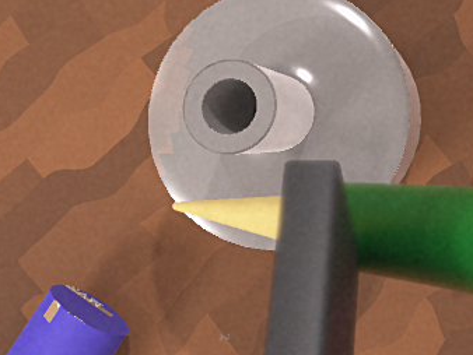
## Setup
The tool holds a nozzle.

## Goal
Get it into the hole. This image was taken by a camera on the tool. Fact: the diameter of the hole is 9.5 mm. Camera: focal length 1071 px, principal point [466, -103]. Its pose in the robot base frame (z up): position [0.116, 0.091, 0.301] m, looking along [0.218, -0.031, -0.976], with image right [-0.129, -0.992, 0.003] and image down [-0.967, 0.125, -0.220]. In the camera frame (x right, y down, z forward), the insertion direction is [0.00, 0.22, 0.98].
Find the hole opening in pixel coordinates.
[229, 106]
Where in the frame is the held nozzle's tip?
[176, 205]
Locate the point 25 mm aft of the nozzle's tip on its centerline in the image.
[241, 213]
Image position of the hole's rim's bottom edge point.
[228, 134]
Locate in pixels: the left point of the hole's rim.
[201, 106]
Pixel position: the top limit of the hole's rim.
[230, 78]
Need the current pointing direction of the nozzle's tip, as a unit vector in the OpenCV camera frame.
[-0.54, 0.20, 0.82]
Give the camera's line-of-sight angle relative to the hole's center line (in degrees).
12 deg
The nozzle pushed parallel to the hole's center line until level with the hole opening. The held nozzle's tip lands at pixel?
[219, 195]
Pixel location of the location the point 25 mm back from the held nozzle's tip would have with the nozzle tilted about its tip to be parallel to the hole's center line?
[122, 218]
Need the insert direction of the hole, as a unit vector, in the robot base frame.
[0.00, 0.00, -1.00]
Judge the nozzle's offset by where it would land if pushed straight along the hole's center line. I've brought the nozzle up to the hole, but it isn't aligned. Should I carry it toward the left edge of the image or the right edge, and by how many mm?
The right edge, 0.9 mm
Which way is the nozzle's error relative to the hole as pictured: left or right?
Left
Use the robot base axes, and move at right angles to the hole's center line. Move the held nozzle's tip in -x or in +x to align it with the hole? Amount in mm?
+x, 14.5 mm
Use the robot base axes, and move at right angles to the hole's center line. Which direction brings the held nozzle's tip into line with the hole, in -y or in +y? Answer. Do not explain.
-y
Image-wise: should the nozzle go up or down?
Up
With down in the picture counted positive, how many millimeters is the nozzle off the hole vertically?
14.8 mm
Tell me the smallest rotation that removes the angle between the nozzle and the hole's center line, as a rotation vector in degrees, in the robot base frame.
[-33, 3, 0]
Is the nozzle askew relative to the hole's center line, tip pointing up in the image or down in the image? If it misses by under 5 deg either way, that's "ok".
ok
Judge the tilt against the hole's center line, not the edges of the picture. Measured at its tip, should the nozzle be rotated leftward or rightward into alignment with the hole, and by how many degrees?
Rightward, 33°
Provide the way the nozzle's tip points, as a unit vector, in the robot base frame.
[0.06, 0.54, -0.84]
